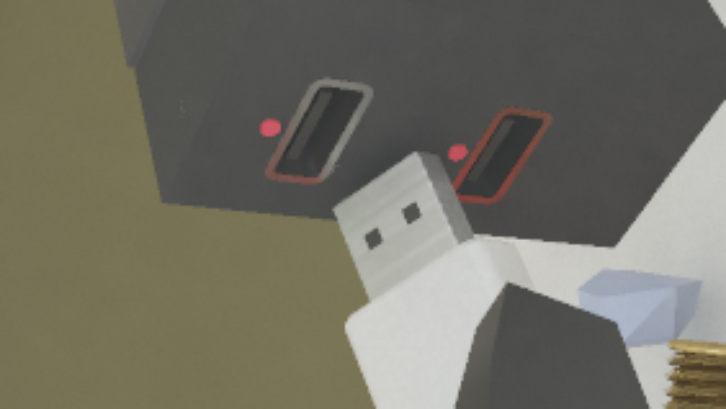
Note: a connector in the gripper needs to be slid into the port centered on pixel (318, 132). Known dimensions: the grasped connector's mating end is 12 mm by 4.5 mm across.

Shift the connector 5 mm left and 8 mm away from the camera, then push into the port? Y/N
No. That move goes the wrong way. Tilt the connector's tail end 4 deg left and 18 deg towards the camera, pivoting on its tip. Twist it 22 deg counterclockwise, as seen from its tail end. Move the connector 5 mm left and 8 mm towards the camera. Then slide it straight in.
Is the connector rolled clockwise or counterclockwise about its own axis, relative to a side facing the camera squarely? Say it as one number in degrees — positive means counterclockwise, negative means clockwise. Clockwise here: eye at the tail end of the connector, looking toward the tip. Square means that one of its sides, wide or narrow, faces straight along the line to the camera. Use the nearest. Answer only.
29
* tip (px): (384, 180)
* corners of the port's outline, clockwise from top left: (319, 84), (366, 91), (317, 178), (272, 172)
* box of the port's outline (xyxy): [272, 84, 366, 178]
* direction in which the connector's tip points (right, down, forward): [-0.39, -0.82, 0.42]
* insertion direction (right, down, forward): [-0.29, -0.67, 0.69]
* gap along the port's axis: 2 mm
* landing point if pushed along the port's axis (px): (380, 167)
